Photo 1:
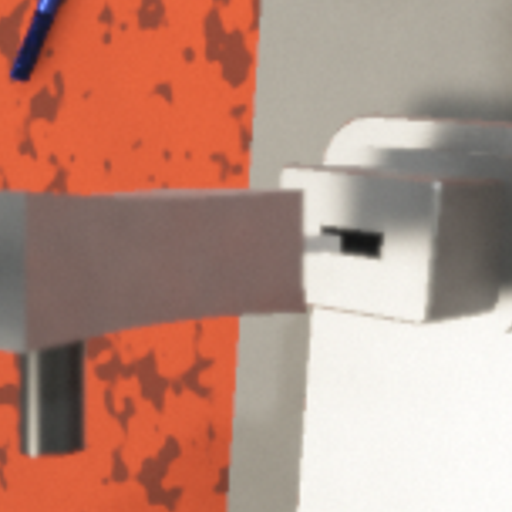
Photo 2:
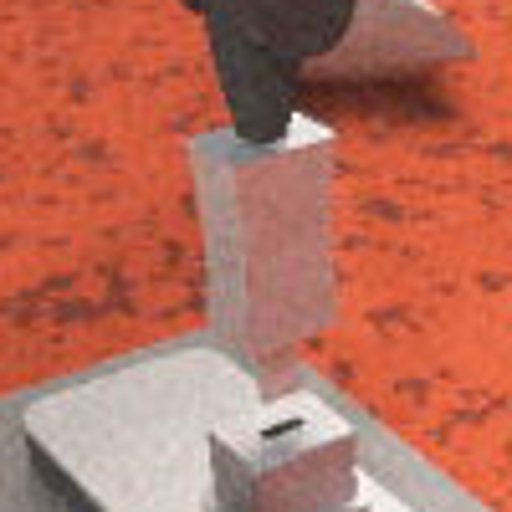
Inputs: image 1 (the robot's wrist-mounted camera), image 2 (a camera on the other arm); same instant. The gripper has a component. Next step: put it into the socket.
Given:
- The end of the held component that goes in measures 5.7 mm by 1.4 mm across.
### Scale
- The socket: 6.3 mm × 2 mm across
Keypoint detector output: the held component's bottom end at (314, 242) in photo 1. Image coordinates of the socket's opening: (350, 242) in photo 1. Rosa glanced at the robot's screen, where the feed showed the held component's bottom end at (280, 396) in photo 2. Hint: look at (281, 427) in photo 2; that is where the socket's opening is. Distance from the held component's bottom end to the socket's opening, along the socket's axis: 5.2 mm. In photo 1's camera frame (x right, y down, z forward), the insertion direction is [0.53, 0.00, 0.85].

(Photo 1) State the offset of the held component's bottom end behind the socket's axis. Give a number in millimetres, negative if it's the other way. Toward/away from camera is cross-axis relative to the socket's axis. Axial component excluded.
0.0
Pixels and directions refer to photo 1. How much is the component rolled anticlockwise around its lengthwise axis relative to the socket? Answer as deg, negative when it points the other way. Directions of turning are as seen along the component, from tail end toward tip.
+5
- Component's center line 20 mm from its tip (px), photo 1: (137, 254)
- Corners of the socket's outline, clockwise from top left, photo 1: (321, 226), (382, 234), (380, 258), (320, 249)
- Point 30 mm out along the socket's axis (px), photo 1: (83, 259)
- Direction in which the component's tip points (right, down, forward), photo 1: [0.53, -0.01, 0.85]
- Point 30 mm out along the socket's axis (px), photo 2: (267, 224)
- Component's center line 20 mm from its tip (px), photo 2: (270, 261)
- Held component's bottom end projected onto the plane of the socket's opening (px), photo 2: (282, 428)
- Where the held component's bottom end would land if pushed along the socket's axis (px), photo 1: (350, 240)
